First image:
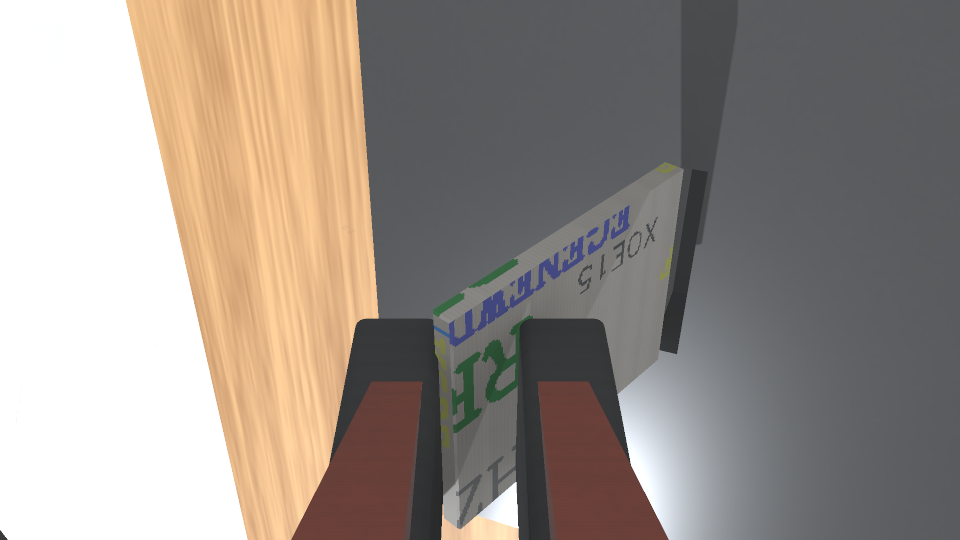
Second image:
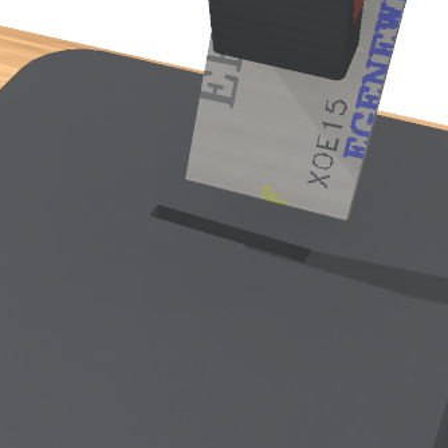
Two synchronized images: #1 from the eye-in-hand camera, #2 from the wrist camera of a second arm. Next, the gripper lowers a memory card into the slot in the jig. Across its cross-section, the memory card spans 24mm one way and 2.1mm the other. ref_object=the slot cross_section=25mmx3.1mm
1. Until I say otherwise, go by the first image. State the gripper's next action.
Swing the memory card's rear end 21° right and 5° to the near side, pivoting on its leading end. Move the memory card 2 mm right and 5 mm to the far side. Then push it straight in.
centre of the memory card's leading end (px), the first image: (662, 266)
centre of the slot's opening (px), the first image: (677, 266)
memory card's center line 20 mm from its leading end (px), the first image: (539, 360)
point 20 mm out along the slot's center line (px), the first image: (637, 375)
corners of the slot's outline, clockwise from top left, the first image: (679, 166), (708, 171), (677, 354), (651, 348)
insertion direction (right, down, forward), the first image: [0.36, -0.53, 0.77]
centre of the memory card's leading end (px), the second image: (264, 198)
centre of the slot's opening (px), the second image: (228, 232)
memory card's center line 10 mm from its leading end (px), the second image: (279, 131)
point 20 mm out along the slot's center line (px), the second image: (238, 123)
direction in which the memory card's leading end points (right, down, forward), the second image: [-0.10, 0.89, 0.44]
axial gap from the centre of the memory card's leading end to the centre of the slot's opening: 8 mm
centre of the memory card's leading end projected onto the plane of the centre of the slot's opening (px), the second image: (259, 238)
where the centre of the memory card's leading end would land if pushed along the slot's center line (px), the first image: (676, 229)
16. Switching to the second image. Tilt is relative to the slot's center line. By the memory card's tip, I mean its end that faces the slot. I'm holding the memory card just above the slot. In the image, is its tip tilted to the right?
No
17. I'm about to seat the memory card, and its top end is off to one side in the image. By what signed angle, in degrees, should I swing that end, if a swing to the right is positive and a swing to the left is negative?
-5°
